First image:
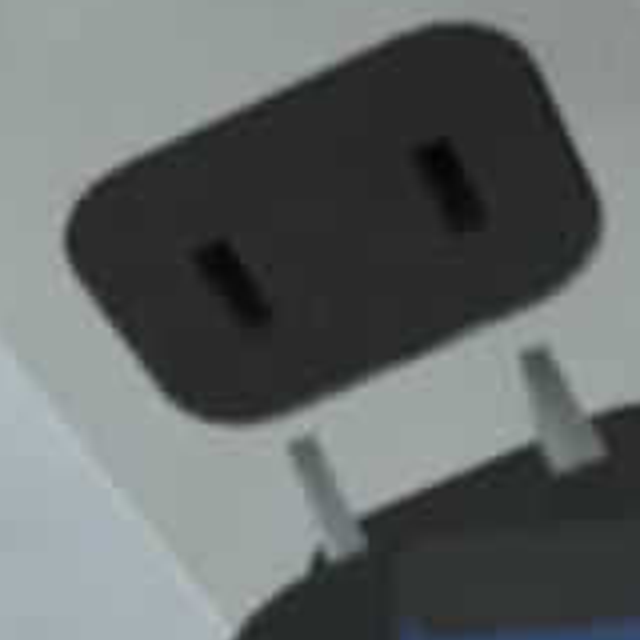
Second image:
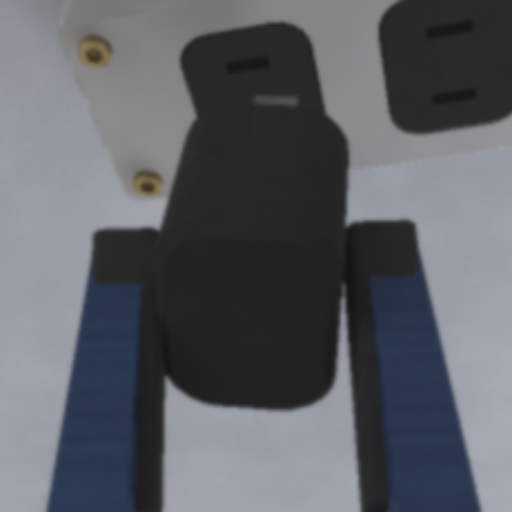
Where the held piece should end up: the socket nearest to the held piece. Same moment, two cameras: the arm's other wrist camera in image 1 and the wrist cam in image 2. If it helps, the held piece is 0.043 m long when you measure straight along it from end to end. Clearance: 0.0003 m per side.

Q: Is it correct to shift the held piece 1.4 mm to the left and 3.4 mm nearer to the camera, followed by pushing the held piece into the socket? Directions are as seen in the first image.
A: No. Swing the held piece's rear end 7° to the left and 4° further from the camera, pivoting on its leading end. Roll it 11° anticlockwise, as seen from its rear end. Then make that move, and push it straight in.
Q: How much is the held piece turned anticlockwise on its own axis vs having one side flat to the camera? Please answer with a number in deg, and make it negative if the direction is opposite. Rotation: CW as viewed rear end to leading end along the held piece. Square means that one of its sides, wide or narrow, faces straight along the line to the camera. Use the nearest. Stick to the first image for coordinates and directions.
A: -8
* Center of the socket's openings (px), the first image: (341, 237)
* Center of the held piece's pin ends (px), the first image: (425, 432)
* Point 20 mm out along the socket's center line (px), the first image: (420, 518)
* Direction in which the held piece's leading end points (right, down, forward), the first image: [-0.34, -0.75, 0.57]
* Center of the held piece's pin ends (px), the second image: (276, 136)
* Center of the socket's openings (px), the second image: (256, 97)
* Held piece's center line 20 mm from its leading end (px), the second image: (264, 214)
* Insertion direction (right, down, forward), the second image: [0.04, -0.76, 0.65]
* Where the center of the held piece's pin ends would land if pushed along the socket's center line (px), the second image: (277, 89)
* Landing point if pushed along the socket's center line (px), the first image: (380, 275)
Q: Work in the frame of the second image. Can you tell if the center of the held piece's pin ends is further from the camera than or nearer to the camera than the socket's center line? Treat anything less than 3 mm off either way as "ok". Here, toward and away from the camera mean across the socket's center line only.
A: ok
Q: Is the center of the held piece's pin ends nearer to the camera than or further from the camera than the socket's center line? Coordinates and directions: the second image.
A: Nearer
